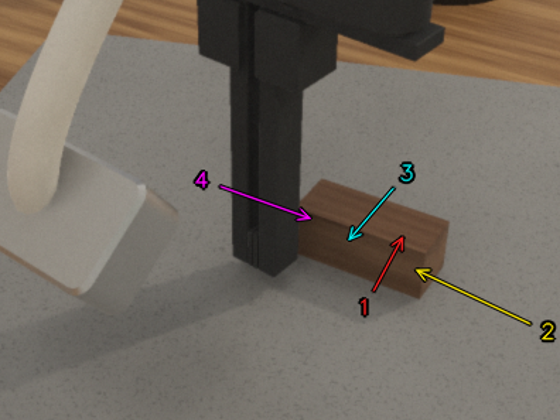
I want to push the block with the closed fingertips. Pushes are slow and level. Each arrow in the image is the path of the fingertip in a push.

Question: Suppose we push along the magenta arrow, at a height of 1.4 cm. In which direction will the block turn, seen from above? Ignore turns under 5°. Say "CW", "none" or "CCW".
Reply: none
